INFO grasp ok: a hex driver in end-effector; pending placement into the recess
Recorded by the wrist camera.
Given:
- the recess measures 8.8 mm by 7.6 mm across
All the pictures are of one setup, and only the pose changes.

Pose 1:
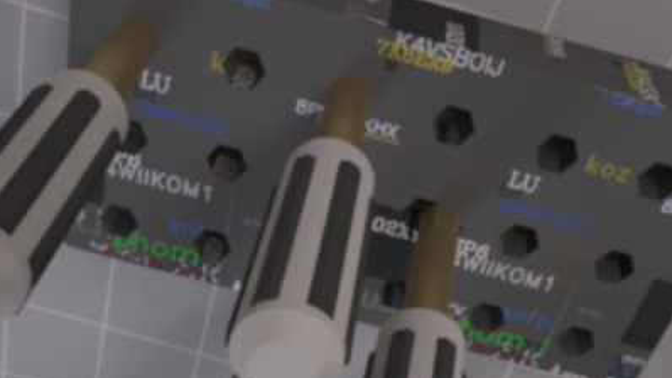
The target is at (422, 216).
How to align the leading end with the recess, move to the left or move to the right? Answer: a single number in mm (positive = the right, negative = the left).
-3.6
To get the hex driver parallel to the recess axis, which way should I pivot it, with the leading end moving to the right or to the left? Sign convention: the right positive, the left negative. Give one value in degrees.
-3
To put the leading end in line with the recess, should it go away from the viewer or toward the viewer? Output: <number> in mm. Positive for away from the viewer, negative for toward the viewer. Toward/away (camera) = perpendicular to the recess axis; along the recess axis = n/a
+0.3
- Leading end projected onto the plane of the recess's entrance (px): (440, 215)
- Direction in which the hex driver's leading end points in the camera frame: [0.18, -0.65, 0.74]

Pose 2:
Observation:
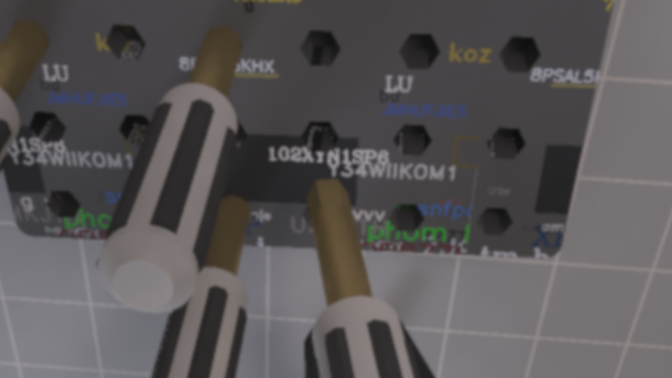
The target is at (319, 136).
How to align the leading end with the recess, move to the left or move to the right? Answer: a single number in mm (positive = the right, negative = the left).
-3.0
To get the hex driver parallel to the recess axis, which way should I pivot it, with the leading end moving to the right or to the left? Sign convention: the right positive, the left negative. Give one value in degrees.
+10
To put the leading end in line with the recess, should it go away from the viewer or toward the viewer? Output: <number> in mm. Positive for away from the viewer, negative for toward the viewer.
+3.6
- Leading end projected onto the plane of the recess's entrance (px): (335, 124)
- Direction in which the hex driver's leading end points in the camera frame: [-0.10, -0.70, 0.70]

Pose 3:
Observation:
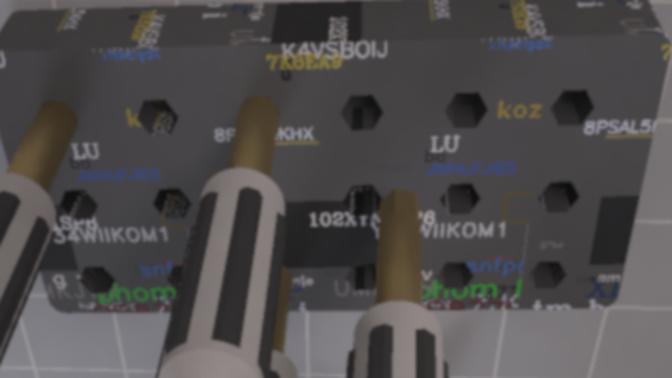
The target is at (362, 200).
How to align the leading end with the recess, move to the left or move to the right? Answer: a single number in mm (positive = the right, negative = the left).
-7.8
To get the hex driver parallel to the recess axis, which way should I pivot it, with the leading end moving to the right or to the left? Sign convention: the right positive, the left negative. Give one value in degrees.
-2
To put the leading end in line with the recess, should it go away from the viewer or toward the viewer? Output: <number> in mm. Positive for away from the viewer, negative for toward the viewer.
+5.6
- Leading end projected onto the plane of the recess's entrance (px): (399, 176)
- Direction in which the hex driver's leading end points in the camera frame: [0.08, -0.68, 0.73]

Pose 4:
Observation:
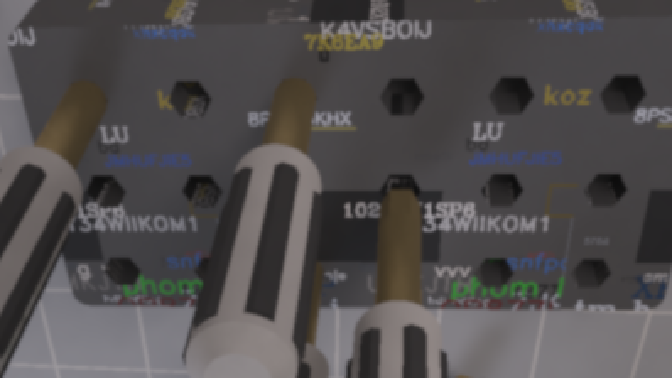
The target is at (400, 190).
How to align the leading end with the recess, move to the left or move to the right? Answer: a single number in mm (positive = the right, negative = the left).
0.0
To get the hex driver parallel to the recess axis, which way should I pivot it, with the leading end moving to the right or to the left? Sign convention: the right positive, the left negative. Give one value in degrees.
0
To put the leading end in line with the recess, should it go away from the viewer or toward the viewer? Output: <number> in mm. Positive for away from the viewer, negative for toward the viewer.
0.0
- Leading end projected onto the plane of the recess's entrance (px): (400, 190)
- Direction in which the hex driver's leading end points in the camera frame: [0.08, -0.68, 0.73]

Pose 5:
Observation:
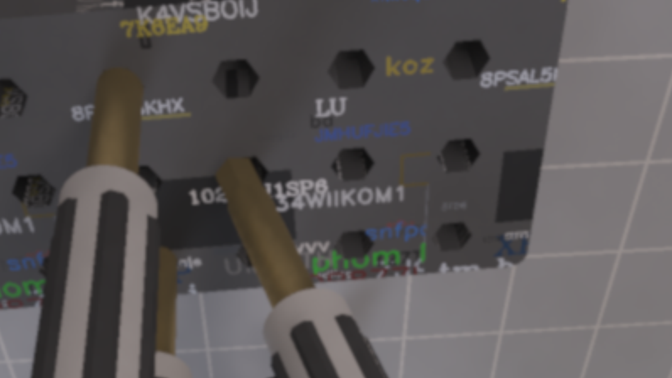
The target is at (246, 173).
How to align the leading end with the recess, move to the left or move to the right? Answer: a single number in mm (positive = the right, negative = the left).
+2.3
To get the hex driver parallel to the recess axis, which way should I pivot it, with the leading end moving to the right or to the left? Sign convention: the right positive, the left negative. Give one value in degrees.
+14
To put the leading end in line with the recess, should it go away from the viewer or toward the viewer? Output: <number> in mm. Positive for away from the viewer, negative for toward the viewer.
+1.3
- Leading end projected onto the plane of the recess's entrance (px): (234, 168)
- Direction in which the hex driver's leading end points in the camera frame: [-0.32, -0.73, 0.60]

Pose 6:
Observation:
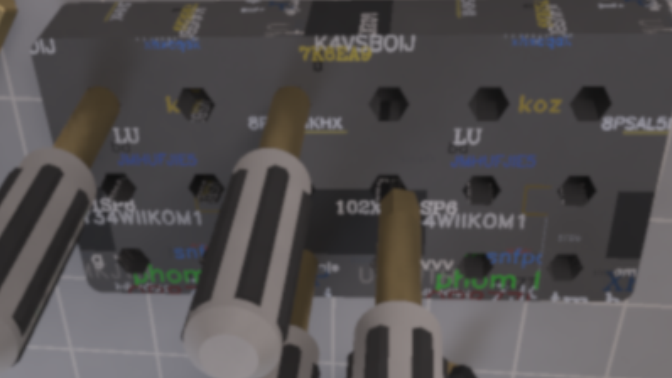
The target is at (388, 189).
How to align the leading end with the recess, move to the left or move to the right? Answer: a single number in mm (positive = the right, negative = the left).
-2.8
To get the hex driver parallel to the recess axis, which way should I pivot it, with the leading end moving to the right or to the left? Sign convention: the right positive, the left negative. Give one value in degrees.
+1
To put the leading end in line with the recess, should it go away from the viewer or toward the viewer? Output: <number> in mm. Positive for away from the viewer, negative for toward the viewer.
+9.0
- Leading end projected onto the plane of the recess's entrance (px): (403, 154)
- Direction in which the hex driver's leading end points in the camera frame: [0.08, -0.68, 0.73]

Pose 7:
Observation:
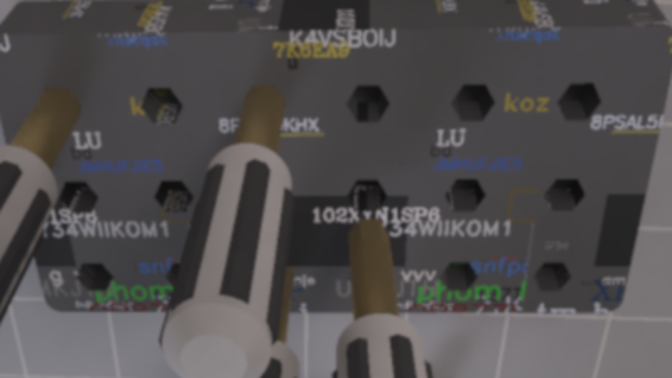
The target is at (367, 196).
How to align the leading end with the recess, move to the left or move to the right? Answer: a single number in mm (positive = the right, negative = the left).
-0.3
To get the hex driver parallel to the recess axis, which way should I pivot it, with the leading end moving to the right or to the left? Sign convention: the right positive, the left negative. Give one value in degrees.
+2
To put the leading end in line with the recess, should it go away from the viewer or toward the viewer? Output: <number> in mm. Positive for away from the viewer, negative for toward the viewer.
-3.2
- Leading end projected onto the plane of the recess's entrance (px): (368, 209)
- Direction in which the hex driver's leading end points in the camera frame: [0.00, -0.62, 0.78]

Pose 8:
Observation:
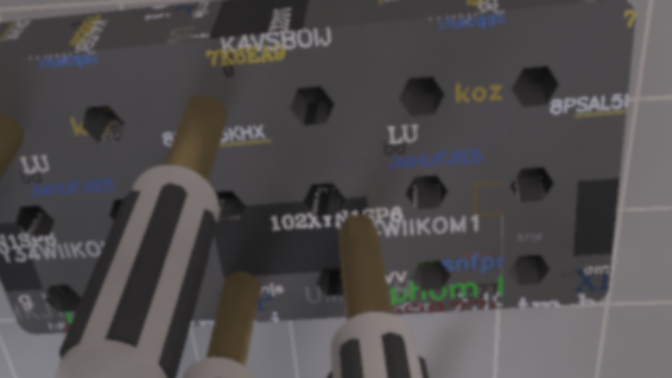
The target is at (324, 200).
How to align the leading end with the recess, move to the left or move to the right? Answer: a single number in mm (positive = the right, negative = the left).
-7.5
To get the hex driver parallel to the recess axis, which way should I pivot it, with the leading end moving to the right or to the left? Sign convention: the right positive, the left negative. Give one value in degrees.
+6
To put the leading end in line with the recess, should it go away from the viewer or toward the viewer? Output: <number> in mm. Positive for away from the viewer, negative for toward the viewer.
-5.3
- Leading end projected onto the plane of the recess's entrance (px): (358, 225)
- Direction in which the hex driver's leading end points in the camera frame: [-0.03, -0.63, 0.78]
